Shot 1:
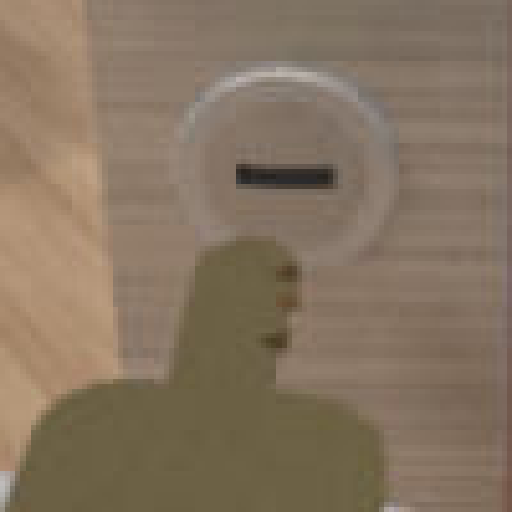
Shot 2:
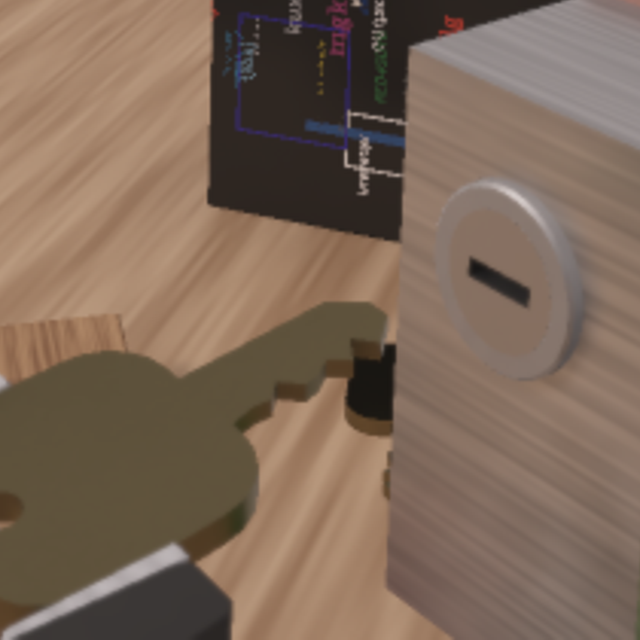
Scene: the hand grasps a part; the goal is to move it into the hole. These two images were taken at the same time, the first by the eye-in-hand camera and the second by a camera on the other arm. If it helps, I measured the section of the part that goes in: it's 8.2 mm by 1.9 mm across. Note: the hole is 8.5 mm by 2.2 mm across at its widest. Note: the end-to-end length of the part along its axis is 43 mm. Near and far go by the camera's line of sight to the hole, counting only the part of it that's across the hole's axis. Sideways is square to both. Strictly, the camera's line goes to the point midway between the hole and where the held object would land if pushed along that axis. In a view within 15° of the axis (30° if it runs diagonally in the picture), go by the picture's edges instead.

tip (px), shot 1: (257, 246)
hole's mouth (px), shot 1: (285, 176)
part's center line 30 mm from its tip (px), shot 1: (201, 504)
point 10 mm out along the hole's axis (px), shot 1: (271, 232)
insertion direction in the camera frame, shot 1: [0.02, -0.48, 0.87]
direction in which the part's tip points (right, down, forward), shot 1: [0.03, -0.58, 0.82]
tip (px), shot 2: (379, 317)
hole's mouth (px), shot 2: (499, 282)
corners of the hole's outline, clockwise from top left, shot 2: (469, 255), (530, 288), (529, 309), (468, 275)
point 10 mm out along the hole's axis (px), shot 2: (421, 315)
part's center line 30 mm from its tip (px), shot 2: (94, 473)
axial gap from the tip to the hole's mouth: 15 mm
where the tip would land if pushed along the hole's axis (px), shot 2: (496, 268)
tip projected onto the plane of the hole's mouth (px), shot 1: (278, 163)

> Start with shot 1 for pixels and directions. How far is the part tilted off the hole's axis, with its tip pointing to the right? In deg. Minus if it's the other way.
-1

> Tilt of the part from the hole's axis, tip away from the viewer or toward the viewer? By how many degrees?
toward, 6°

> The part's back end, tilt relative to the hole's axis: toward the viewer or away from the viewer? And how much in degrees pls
away, 6°

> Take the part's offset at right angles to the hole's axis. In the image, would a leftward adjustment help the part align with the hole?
No

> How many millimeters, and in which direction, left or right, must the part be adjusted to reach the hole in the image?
1 mm, right

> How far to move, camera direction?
1 mm away from the camera.

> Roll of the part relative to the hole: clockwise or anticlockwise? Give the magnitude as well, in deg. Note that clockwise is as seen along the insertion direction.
clockwise, 5°

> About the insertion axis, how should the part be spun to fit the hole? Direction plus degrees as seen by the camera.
CCW 5°
